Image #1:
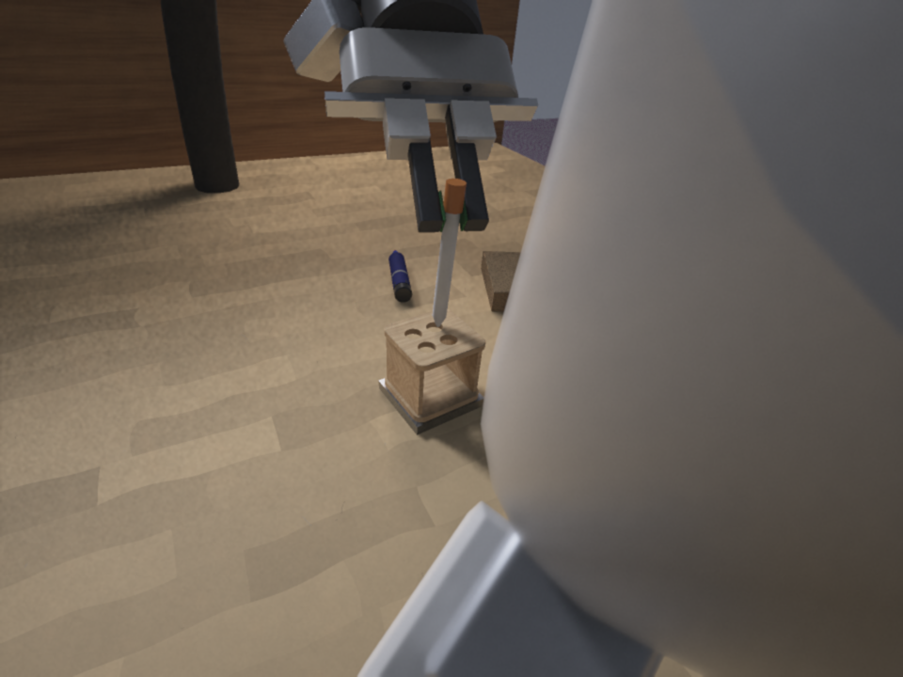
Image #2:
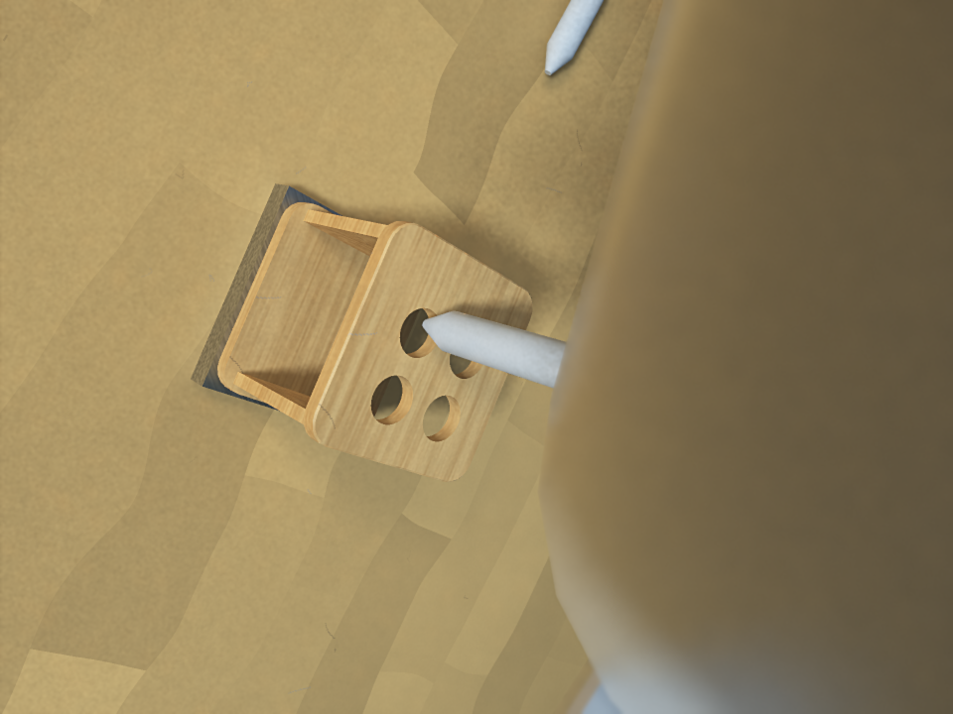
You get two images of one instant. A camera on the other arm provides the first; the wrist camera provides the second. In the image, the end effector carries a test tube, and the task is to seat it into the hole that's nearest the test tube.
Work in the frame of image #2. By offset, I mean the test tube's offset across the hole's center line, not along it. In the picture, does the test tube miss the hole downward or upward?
It misses upward in the picture.

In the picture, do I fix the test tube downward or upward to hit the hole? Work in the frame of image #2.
Fix it downward in the picture.

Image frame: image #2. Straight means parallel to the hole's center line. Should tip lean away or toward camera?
away

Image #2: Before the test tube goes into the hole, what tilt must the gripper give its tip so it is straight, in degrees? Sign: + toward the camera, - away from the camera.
-3°

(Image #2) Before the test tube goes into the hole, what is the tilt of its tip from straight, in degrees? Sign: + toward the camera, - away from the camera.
+3°
